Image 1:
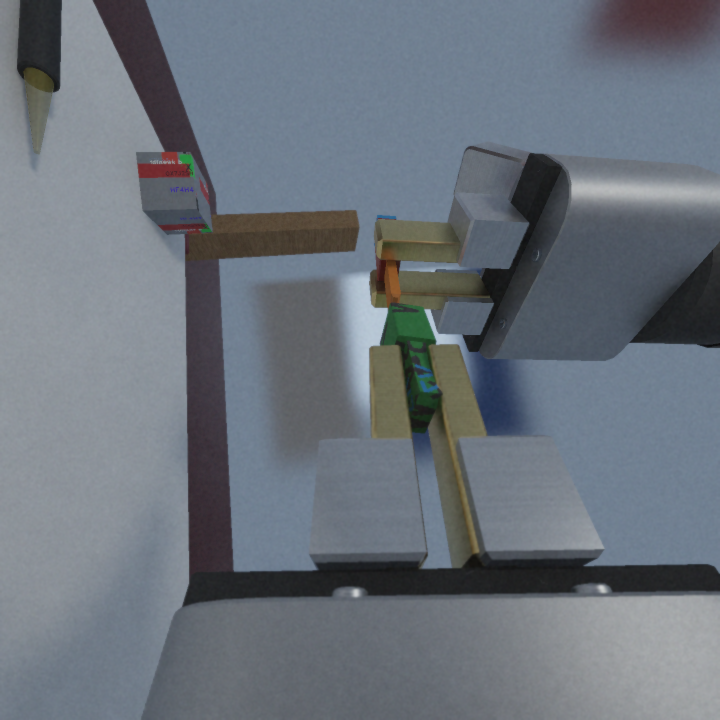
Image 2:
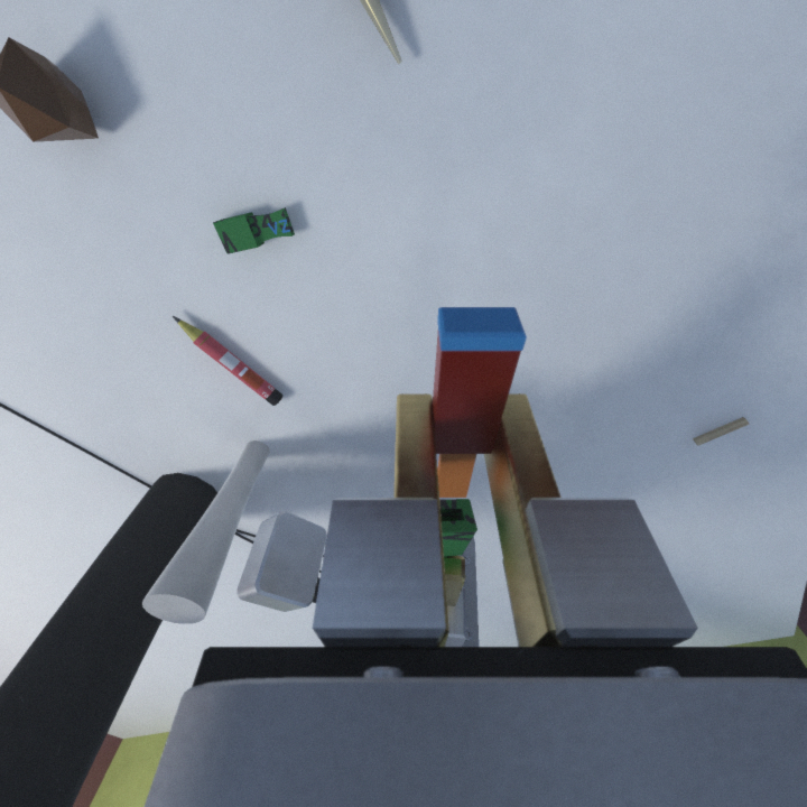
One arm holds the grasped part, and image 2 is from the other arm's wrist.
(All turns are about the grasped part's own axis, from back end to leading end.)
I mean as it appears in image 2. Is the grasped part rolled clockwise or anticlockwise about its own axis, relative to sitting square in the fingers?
Anticlockwise
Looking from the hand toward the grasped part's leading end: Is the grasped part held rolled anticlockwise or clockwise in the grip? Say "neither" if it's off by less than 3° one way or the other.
Clockwise
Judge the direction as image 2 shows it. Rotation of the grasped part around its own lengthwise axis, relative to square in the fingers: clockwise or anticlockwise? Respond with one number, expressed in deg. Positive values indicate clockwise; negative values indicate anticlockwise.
-11
